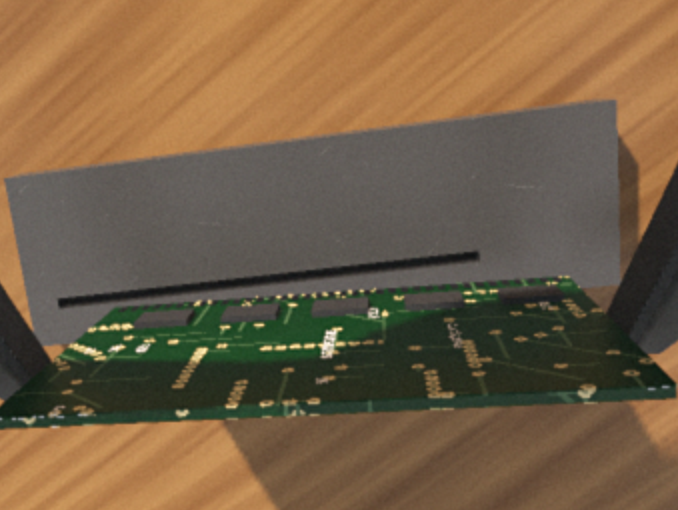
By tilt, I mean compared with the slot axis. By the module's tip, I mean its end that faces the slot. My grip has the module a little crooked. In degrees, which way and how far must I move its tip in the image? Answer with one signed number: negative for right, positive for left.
5°

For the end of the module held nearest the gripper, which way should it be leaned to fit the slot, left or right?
right

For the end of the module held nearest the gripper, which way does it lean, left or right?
left

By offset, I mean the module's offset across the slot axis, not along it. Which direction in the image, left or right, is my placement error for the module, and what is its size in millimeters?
Right, 11.9 mm
